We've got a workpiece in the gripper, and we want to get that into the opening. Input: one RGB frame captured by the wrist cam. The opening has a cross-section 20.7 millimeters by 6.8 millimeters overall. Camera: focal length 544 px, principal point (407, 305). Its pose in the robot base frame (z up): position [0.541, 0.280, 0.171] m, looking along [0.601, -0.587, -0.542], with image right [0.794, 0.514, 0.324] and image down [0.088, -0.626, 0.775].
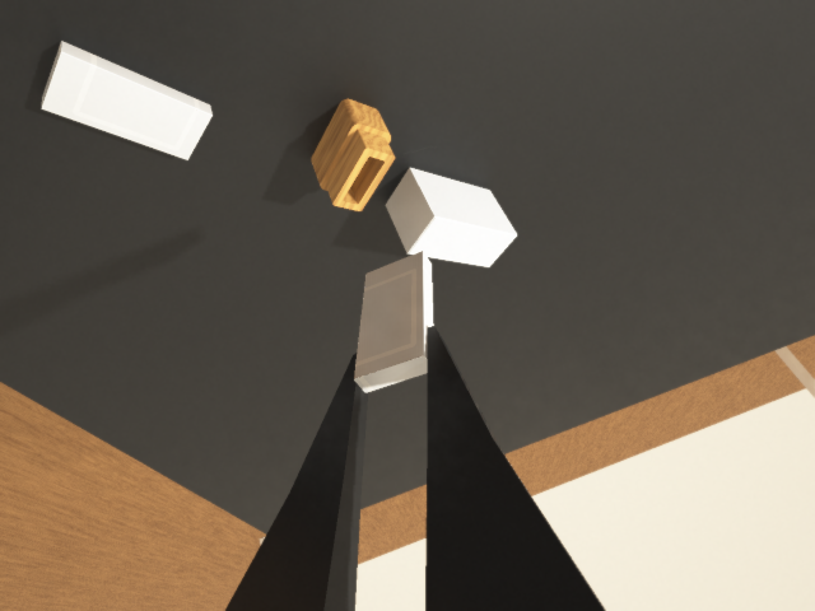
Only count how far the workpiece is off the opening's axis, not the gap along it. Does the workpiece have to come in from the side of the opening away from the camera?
No
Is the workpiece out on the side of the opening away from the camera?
No
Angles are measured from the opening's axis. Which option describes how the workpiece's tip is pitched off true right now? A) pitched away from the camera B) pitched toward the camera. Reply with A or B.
A
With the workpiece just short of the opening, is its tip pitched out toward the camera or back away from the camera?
Back away from the camera
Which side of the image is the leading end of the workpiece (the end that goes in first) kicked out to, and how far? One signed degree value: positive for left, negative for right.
-15°
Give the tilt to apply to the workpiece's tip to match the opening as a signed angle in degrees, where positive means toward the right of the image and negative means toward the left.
-15°
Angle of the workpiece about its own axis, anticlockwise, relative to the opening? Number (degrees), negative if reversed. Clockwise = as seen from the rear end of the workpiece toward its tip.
-32
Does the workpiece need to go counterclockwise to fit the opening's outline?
Yes
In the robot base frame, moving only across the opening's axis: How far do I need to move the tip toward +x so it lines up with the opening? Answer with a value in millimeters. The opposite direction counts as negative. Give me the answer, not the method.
2.6
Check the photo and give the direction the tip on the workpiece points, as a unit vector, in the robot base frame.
[0.40, -0.02, -0.92]
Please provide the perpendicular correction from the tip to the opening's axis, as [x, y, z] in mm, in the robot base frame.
[2.6, -1.4, 0.0]
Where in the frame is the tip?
(398, 269)
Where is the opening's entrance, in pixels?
(363, 181)
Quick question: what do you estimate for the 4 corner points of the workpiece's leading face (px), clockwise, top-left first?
(365, 273), (423, 250), (431, 264), (375, 287)
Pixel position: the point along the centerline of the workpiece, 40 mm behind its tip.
(394, 366)
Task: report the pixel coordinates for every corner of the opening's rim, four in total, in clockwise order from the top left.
(369, 156), (385, 161), (358, 204), (342, 200)
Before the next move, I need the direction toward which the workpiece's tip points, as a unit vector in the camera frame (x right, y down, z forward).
[0.01, -0.66, 0.75]
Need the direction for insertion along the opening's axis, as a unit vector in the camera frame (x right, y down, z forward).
[-0.32, -0.78, 0.54]
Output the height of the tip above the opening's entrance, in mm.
44.1 mm
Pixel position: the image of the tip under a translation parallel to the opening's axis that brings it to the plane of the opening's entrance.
(358, 176)
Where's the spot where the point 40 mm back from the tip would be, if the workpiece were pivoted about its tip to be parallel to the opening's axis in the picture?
(445, 379)
